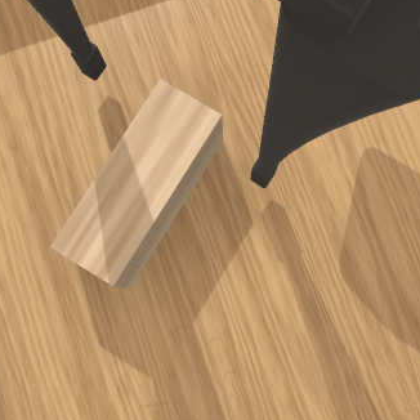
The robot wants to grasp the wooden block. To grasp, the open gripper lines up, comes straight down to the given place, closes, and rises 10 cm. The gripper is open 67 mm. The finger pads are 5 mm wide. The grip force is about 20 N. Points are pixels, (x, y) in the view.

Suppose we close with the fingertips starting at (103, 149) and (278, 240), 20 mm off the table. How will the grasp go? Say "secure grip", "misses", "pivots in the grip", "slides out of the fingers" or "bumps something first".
secure grip
